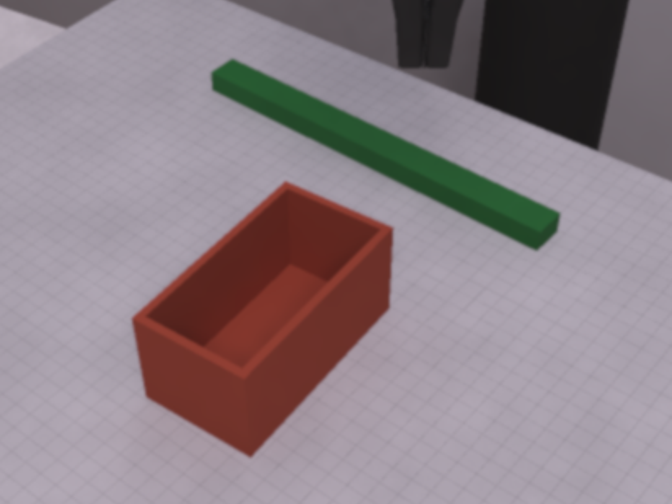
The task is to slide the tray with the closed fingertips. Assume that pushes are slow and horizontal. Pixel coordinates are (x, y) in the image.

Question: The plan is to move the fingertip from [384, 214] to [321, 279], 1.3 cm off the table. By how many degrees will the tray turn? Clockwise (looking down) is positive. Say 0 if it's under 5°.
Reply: 0
